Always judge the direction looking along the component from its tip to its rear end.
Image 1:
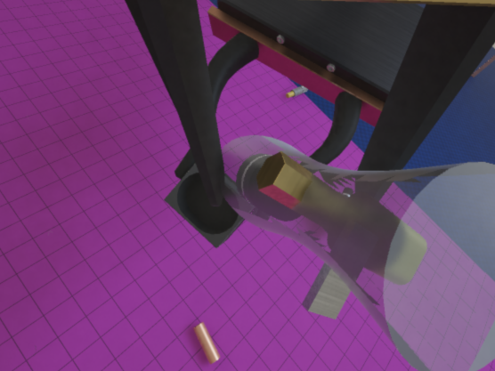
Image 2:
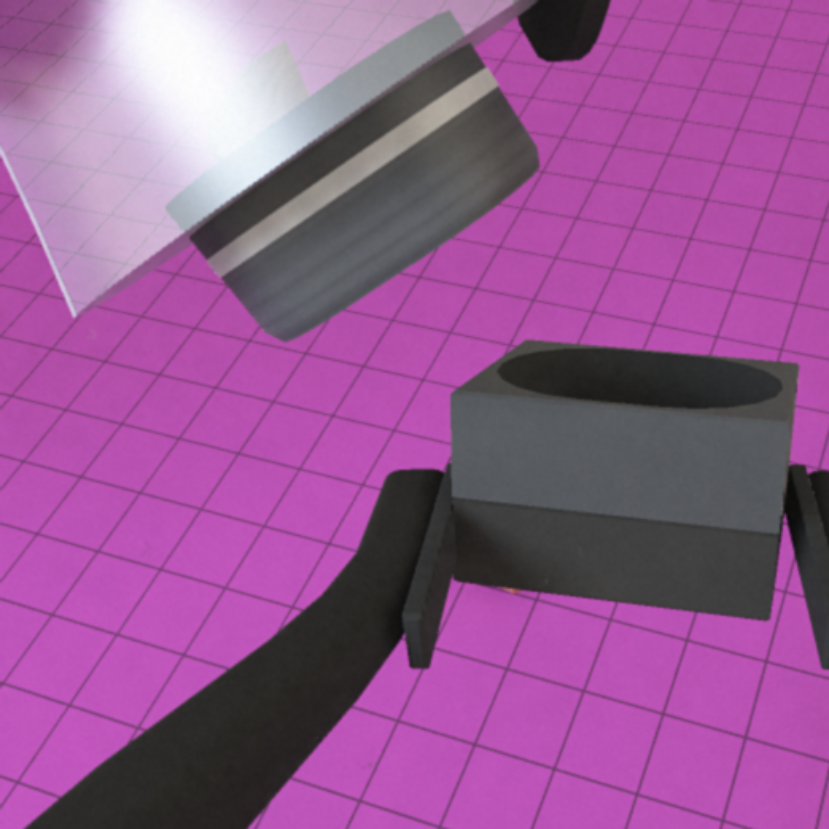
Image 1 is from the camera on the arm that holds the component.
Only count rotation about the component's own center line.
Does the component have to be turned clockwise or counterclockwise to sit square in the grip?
Clockwise
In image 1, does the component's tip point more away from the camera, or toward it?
Away
